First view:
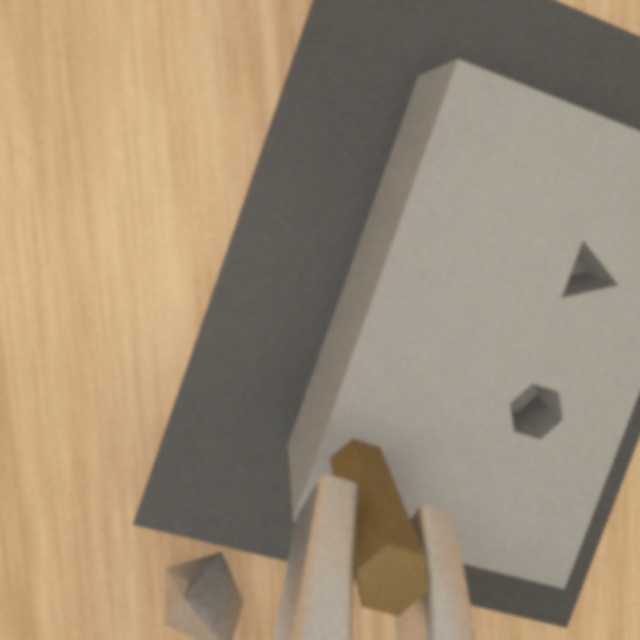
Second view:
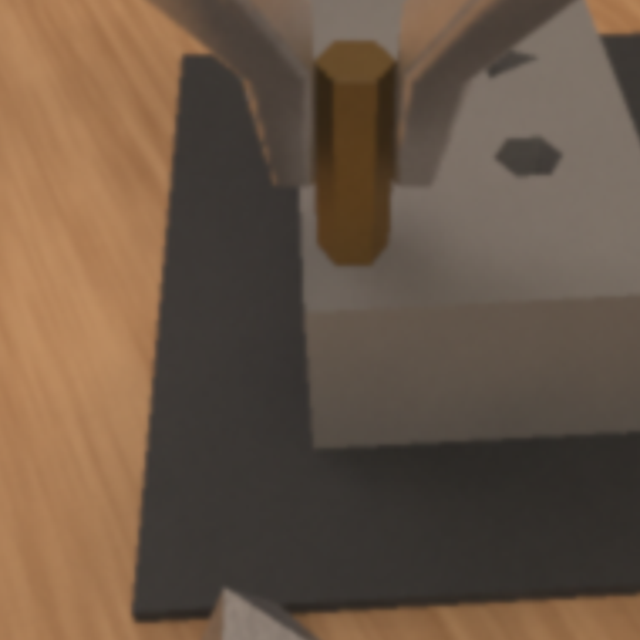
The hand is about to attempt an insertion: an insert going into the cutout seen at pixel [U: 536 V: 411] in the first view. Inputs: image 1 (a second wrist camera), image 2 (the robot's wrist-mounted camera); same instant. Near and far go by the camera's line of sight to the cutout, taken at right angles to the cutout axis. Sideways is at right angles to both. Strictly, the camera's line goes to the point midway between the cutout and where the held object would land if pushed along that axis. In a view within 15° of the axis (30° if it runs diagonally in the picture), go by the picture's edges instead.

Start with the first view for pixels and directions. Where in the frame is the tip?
(356, 465)

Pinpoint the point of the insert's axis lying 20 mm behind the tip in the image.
(378, 533)

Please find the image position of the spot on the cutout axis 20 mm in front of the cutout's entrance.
(589, 465)

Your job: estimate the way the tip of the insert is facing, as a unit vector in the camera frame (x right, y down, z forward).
[-0.18, -0.12, 0.98]

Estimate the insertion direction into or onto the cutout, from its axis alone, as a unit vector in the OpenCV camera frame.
[-0.16, -0.11, 0.98]

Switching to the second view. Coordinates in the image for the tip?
(352, 244)

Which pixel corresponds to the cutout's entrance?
(528, 156)

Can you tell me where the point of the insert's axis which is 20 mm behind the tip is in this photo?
(354, 129)

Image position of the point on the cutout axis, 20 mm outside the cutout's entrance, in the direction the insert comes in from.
(542, 42)

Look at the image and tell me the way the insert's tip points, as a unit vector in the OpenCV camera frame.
[0.00, 0.71, 0.70]

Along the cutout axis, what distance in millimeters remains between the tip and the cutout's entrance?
0 mm

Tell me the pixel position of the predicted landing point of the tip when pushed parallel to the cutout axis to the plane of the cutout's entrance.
(352, 245)

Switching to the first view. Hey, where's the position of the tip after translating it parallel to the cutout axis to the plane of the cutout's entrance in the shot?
(356, 464)

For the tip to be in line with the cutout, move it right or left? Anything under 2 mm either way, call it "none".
Right

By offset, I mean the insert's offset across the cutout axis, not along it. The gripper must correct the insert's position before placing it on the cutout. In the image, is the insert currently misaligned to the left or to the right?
To the left

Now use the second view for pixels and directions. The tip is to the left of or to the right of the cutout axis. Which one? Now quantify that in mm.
25 mm left

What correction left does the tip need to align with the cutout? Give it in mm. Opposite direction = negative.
-25
